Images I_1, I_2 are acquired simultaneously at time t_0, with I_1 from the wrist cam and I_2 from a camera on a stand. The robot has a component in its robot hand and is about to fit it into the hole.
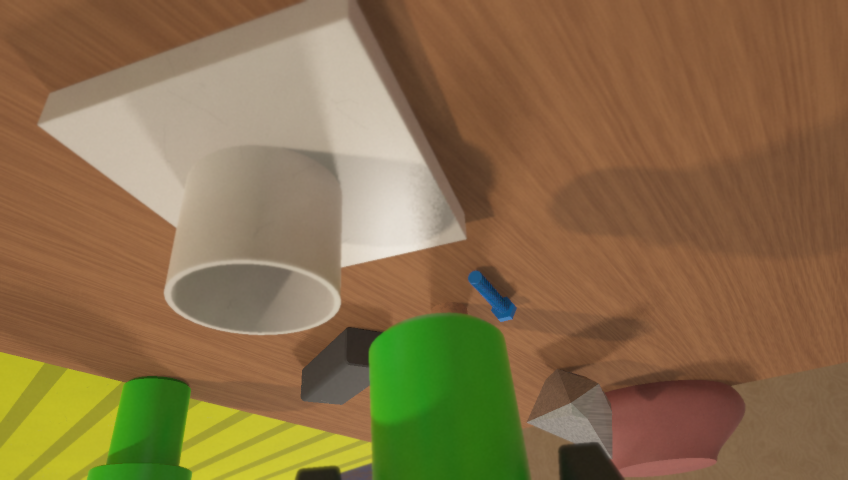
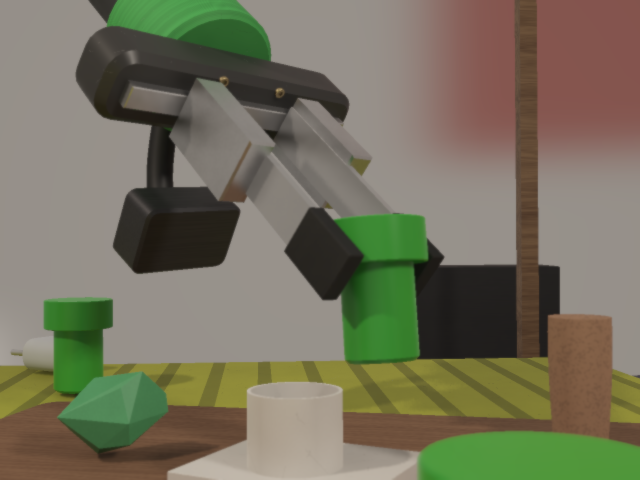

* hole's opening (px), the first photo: (255, 302)
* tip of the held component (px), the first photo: (436, 343)
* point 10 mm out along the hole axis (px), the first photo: (250, 347)
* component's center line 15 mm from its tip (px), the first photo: (443, 410)
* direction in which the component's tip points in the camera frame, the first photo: [-0.08, -0.79, 0.61]
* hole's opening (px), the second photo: (294, 390)
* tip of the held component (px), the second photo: (382, 361)
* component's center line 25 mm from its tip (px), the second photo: (378, 297)
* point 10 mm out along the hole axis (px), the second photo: (294, 362)
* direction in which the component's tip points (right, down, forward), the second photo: [0.06, 0.99, -0.10]
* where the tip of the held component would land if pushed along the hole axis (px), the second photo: (382, 380)
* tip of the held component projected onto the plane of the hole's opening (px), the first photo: (434, 311)

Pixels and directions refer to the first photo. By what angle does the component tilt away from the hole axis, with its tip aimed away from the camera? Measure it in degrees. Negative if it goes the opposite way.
5.9

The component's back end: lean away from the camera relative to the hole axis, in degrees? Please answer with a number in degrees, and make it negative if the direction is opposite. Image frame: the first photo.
-5.9

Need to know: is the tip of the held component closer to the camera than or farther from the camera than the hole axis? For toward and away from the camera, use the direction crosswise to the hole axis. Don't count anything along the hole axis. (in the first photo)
farther

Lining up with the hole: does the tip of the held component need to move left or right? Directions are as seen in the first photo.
left

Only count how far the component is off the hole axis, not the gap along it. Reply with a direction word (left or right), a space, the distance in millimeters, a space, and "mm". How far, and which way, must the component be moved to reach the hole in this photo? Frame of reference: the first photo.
left 38.4 mm

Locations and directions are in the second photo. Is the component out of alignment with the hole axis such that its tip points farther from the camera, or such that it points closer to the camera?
closer

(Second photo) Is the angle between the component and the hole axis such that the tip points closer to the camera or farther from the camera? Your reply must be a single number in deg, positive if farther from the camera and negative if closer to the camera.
-5.0

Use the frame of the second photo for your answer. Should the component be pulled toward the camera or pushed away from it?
pulled

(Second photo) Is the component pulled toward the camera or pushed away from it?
pushed
